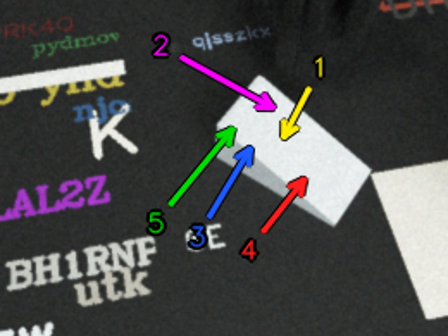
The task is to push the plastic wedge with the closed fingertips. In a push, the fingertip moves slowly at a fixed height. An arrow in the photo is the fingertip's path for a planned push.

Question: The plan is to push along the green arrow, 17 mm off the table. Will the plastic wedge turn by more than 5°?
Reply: Yes
